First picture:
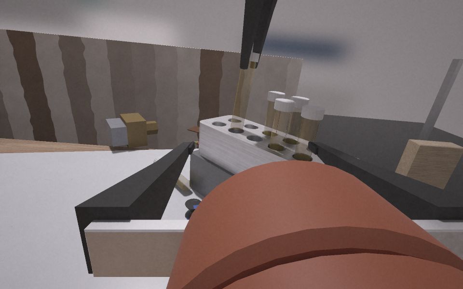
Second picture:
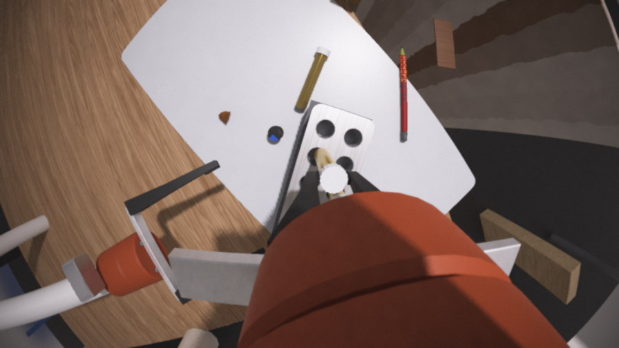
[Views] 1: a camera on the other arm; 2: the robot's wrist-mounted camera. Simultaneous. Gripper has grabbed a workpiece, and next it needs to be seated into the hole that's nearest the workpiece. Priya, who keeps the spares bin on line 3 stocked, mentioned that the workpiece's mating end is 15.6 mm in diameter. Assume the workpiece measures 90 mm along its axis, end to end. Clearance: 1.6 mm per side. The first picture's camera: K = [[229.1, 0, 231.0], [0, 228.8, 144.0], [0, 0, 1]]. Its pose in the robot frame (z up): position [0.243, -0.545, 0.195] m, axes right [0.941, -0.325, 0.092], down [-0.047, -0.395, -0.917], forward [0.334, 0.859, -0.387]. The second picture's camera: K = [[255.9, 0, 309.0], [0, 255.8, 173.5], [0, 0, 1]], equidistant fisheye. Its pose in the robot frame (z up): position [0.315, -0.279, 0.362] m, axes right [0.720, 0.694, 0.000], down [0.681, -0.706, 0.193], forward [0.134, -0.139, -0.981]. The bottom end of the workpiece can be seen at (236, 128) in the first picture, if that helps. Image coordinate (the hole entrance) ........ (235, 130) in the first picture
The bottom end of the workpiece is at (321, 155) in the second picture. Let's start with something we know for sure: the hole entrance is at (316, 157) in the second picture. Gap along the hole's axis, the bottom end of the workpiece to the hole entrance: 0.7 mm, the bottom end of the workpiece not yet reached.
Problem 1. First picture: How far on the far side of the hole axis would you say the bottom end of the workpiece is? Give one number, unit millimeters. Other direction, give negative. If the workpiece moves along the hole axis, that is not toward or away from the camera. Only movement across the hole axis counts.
5.3
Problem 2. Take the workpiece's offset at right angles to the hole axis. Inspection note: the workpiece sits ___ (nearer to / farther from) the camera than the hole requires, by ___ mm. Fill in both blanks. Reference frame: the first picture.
Farther from, 5.3 mm
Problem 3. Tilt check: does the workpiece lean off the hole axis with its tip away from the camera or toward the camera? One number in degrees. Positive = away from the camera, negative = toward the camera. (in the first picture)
-1
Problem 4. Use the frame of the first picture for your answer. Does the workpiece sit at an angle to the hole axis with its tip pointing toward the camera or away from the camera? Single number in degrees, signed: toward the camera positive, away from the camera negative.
1
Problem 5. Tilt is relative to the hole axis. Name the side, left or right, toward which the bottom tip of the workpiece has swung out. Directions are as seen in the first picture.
left
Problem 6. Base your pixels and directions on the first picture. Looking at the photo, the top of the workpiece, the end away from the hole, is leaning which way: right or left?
right
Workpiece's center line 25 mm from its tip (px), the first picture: (240, 109)
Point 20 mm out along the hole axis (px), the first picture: (237, 114)
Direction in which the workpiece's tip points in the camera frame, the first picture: [-0.17, 0.91, 0.37]
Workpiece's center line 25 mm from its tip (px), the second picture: (324, 160)
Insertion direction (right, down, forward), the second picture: [0.00, -0.19, 0.98]
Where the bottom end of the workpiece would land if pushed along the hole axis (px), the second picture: (321, 155)
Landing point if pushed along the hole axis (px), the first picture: (236, 129)
